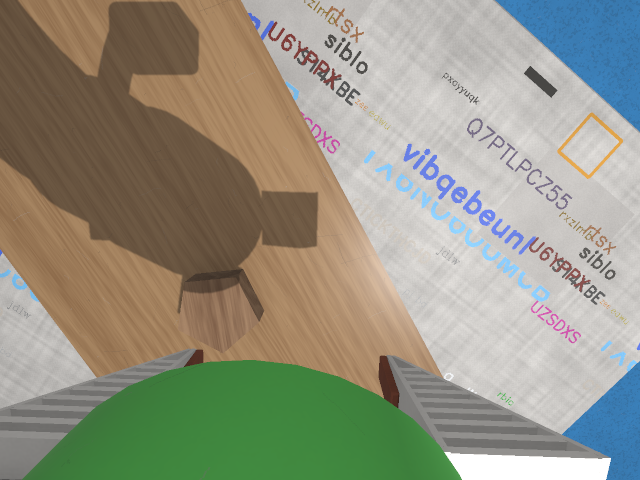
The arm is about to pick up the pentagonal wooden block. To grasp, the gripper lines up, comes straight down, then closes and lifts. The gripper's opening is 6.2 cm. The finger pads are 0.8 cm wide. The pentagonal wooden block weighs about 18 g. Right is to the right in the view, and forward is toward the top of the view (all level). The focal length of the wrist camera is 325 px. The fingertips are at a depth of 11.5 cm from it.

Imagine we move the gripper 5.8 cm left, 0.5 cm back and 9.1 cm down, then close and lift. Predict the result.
It's held firmly, and lifts cleanly.

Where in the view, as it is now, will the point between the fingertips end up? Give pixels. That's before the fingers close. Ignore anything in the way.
(215, 288)

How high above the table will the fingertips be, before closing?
0.9 cm

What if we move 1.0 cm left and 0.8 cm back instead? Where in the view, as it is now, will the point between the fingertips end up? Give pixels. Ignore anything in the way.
(264, 382)

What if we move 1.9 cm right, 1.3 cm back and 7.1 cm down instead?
(336, 314)

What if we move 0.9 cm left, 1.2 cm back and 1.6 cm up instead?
(258, 425)

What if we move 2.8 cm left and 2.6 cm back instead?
(216, 426)

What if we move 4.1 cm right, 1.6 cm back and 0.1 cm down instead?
(405, 401)

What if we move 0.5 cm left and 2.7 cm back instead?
(279, 429)

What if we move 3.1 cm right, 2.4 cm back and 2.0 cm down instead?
(369, 388)

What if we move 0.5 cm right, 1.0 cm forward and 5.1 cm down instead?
(312, 288)
